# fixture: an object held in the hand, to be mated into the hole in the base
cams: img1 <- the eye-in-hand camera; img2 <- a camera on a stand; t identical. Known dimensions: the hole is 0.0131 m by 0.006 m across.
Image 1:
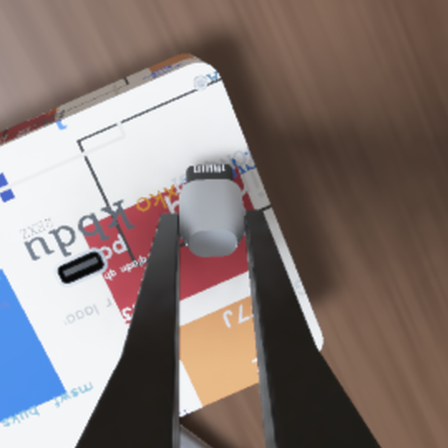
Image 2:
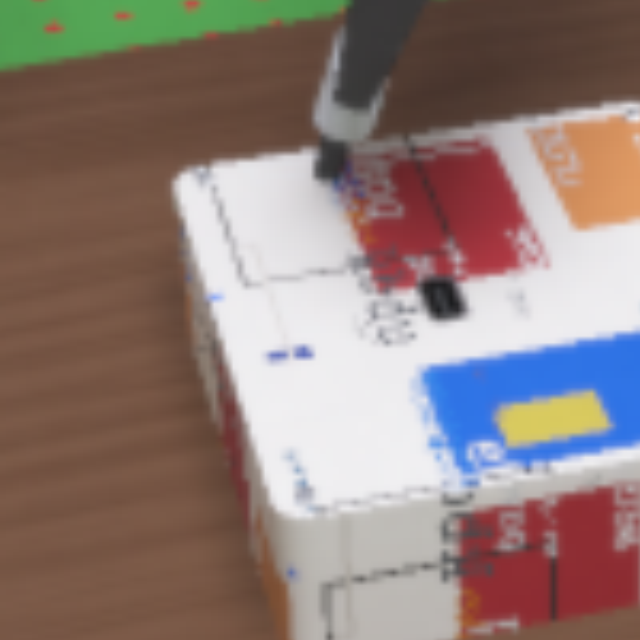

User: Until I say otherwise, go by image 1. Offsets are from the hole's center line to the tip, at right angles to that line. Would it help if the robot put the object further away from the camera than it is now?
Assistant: Yes
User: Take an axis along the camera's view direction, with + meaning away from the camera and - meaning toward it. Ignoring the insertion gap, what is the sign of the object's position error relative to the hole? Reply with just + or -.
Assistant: -
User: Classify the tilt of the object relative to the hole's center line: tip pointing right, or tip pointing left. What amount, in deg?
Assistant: Right, 10.6°
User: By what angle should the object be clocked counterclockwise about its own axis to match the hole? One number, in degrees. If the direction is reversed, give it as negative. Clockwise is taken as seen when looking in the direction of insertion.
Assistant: 18.7
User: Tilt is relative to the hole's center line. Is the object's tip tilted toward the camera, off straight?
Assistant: Yes.
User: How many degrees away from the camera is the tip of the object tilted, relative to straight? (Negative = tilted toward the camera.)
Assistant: -15.9°
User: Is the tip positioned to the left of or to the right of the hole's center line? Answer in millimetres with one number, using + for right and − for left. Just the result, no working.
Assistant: 41.2
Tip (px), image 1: (209, 173)
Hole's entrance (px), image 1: (80, 267)
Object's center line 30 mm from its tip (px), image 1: (212, 235)
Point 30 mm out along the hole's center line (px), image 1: (80, 306)
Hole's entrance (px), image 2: (442, 298)
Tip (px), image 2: (329, 161)
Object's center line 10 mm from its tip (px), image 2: (342, 122)
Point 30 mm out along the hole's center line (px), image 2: (436, 157)
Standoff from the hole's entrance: 5.0 mm
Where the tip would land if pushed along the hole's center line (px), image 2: (331, 183)
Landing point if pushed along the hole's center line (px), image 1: (206, 169)
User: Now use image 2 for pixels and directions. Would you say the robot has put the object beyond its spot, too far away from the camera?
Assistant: Yes
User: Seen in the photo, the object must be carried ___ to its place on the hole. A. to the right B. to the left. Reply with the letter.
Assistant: A
